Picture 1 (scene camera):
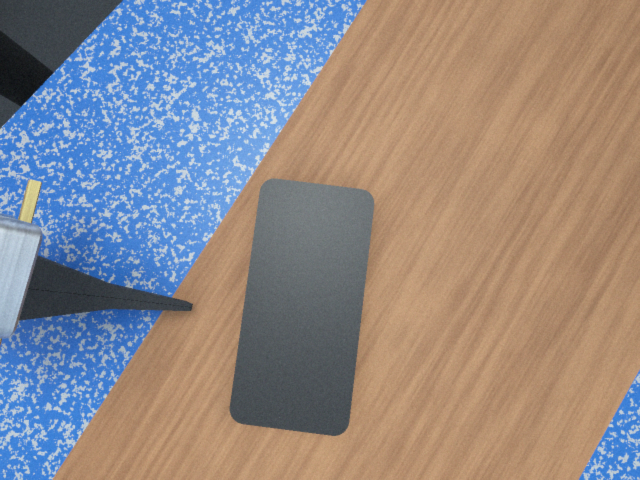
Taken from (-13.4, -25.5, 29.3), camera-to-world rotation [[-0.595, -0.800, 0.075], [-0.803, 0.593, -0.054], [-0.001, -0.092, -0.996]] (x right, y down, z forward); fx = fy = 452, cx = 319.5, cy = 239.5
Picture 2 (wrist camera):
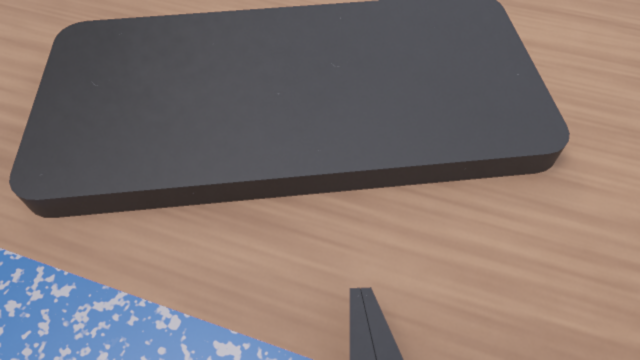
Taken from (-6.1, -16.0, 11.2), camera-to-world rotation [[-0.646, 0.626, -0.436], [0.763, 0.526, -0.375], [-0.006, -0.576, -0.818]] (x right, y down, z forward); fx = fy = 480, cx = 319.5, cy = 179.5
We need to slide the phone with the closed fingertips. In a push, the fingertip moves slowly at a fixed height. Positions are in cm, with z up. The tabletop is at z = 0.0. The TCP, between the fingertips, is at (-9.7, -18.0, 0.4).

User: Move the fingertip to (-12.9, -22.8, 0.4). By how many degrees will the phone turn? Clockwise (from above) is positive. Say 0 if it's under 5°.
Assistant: 0

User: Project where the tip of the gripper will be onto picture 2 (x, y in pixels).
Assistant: (296, 122)
